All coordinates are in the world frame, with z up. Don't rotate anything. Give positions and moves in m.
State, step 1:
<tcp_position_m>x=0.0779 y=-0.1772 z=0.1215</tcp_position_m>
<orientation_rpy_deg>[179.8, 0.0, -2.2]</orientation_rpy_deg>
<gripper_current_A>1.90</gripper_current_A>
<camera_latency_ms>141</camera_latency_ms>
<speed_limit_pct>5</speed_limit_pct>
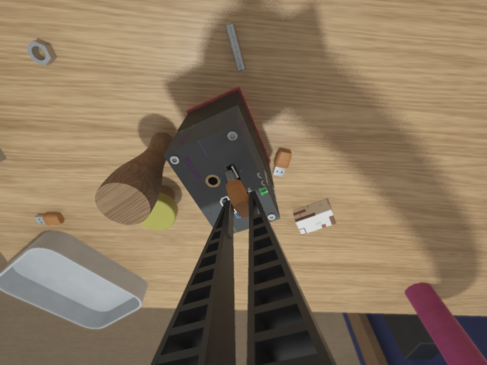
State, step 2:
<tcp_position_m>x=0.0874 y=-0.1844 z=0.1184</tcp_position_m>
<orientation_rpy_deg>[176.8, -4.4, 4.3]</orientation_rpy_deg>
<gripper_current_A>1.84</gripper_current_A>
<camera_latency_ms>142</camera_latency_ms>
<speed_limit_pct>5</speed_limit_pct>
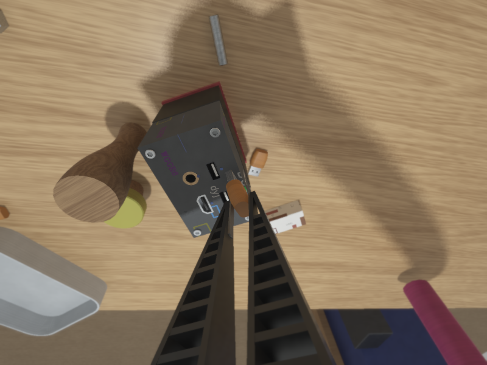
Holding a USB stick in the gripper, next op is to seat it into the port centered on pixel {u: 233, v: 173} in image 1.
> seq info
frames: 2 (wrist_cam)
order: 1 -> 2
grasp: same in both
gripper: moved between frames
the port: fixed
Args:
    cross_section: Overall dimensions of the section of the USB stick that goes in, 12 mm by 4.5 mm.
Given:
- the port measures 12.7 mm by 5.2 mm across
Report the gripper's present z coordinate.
0.1184 m
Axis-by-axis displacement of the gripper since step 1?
x=0.0095 y=-0.0072 z=-0.0031
